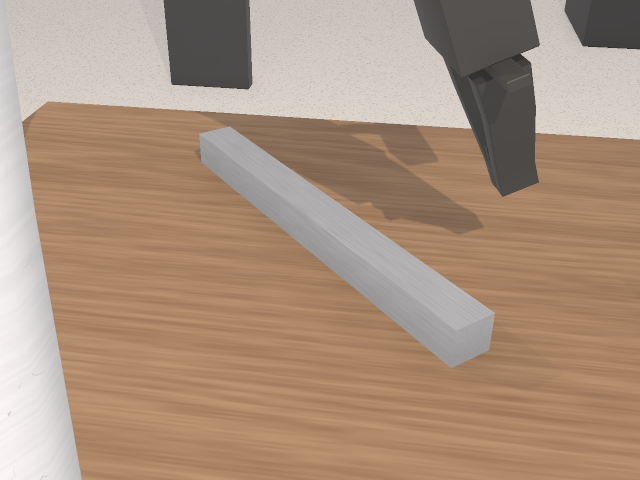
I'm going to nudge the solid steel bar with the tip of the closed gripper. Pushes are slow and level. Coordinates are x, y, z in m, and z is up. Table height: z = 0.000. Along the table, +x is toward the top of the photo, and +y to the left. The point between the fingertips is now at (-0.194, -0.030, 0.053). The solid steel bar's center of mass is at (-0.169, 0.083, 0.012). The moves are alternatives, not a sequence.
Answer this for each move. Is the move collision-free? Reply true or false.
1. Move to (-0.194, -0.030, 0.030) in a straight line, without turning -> true
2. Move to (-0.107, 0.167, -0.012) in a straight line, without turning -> false
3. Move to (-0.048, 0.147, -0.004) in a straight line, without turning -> false
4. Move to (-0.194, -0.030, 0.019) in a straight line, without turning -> true
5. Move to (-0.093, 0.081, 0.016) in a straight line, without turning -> true
